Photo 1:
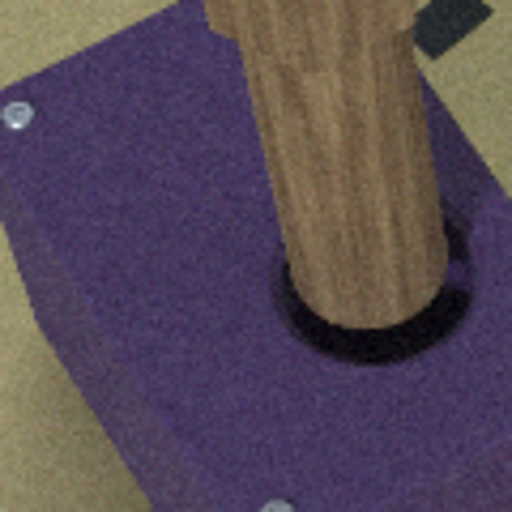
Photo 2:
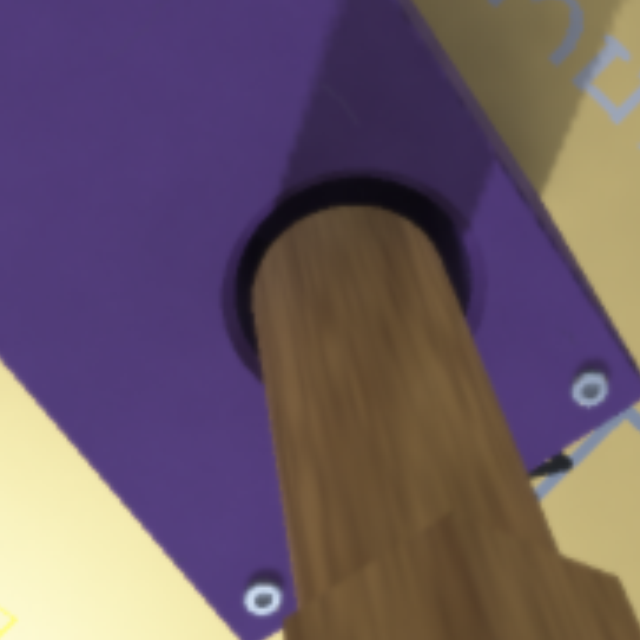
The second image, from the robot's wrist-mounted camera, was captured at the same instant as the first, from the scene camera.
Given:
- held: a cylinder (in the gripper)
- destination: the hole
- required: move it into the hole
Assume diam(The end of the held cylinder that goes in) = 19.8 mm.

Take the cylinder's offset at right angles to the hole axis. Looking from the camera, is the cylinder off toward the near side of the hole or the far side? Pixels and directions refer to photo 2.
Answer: Near side

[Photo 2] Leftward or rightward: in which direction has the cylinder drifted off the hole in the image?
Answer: Leftward

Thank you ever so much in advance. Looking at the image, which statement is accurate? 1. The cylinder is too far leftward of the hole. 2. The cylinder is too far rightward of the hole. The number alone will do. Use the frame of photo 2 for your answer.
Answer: 1
